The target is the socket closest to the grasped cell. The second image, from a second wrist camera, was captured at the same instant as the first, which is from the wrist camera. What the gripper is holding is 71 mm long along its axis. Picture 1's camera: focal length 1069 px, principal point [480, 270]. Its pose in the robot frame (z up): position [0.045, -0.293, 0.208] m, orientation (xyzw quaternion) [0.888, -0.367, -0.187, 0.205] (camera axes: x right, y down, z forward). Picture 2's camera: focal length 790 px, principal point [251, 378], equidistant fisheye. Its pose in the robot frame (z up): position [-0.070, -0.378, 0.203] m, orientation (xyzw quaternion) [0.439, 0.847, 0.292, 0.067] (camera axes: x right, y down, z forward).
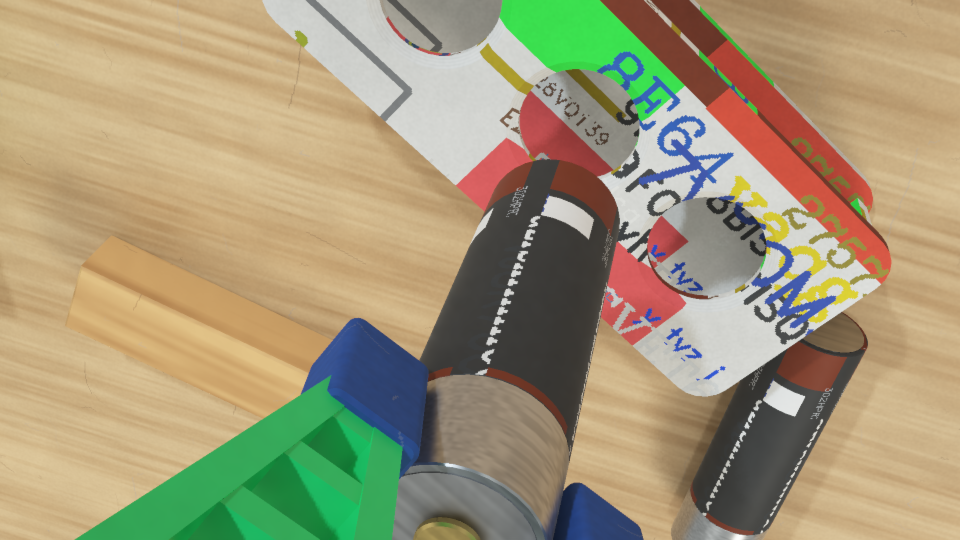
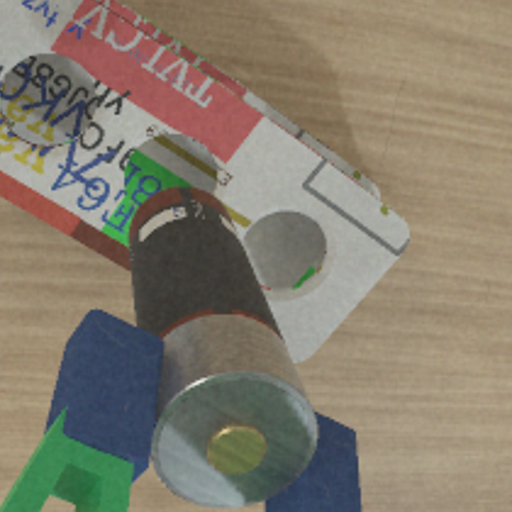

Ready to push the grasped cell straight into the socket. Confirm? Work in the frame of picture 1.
No. Tilt the grasped cell's tail end 2.1° closer to the camera, pivoting on its tip. Then push it straight in.
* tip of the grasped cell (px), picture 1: [553, 217]
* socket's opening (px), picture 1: [577, 130]
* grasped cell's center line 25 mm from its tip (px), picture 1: [525, 304]
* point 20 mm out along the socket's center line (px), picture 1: [565, 176]
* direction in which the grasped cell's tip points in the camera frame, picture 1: [0.21, -0.52, 0.82]
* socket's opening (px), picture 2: [171, 180]
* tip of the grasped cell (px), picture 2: [180, 235]
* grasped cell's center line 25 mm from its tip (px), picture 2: [194, 288]
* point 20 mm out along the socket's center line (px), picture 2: [176, 211]
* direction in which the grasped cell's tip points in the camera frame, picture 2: [-0.17, -0.52, 0.83]
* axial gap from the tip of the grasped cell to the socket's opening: 34.3 mm
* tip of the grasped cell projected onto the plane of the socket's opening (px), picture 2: [171, 178]
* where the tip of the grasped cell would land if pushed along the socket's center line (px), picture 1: [576, 133]
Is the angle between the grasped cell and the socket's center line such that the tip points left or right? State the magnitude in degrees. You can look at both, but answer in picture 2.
1.9° left
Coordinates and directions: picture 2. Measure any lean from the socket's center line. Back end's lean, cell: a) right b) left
a
